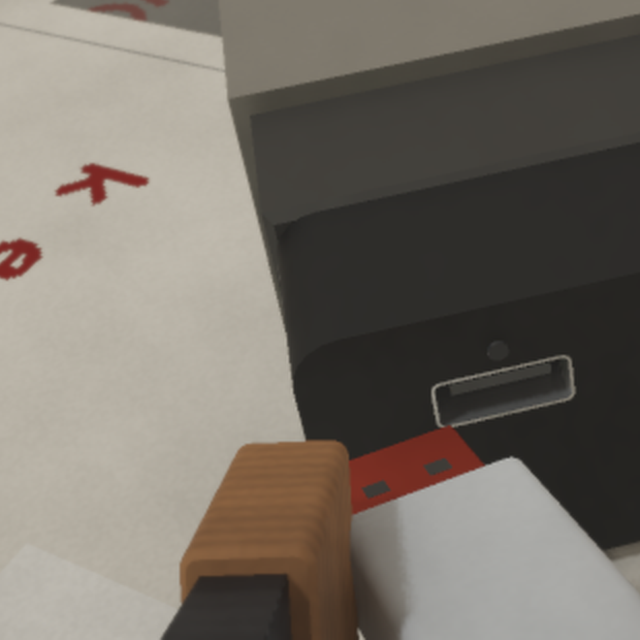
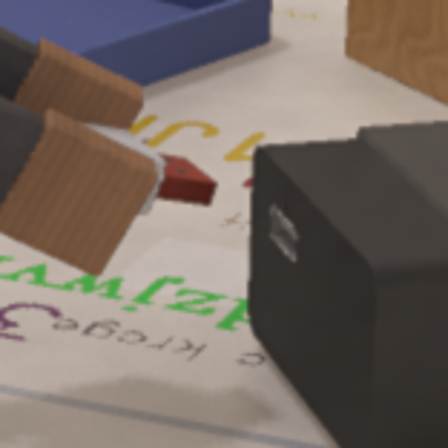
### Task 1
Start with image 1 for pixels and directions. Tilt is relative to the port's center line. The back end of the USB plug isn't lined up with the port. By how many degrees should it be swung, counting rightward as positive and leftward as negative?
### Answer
-14°
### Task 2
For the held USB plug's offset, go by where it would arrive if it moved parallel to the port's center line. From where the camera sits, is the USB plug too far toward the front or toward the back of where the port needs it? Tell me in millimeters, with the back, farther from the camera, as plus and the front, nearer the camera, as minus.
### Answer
-6.5 mm
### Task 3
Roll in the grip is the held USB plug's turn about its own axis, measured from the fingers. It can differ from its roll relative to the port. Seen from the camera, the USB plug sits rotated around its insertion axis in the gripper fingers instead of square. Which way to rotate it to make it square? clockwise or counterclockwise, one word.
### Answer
clockwise
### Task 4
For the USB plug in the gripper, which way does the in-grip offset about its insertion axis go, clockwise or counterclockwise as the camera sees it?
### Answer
counterclockwise
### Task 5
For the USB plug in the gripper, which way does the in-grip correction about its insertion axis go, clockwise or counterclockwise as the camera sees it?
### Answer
clockwise
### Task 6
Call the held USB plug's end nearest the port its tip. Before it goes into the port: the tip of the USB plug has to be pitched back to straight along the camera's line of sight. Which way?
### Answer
Toward the lens
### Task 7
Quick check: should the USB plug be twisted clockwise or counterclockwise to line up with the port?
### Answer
counterclockwise
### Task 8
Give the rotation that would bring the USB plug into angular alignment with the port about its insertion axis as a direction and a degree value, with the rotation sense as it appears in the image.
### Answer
anticlockwise 2 deg
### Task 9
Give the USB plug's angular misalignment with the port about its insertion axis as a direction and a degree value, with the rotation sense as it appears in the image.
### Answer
clockwise 2 deg
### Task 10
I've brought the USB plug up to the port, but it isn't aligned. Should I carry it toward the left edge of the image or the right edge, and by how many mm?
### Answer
The right edge, 11.4 mm
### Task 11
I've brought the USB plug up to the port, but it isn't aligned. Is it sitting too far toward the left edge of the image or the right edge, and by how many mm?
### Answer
The left edge, 11.4 mm
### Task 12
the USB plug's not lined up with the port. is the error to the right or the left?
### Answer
to the left
